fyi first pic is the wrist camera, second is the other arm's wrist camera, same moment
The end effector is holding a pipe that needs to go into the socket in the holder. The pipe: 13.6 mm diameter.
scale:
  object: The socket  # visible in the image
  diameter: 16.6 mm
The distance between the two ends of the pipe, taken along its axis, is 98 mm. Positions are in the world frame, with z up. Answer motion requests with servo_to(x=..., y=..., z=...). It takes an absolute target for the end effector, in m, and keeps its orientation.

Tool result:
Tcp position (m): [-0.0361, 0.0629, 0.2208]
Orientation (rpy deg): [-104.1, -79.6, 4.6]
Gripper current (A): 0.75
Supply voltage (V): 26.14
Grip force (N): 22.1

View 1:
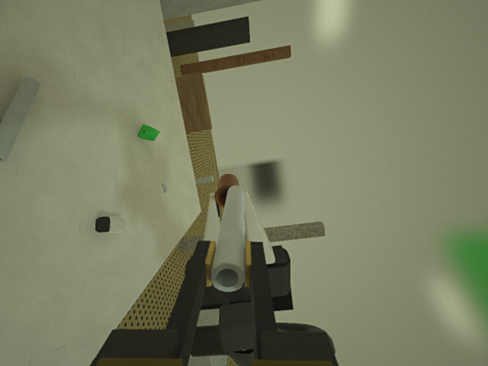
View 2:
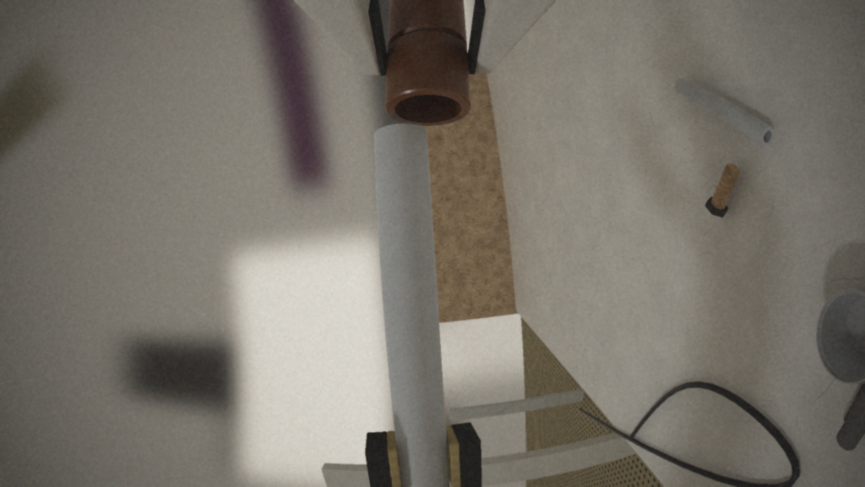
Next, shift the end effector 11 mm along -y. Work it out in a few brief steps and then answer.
Now at [-0.0361, 0.0629, 0.2208]
Move by [0.0000, -0.0110, 0.0000]
x: -0.0361 + 0.0000 = -0.0361
y: 0.0629 - 0.0110 = 0.0519
z: 0.2208 + 0.0000 = 0.2208
Answer: servo_to(x=-0.0361, y=0.0519, z=0.2208)
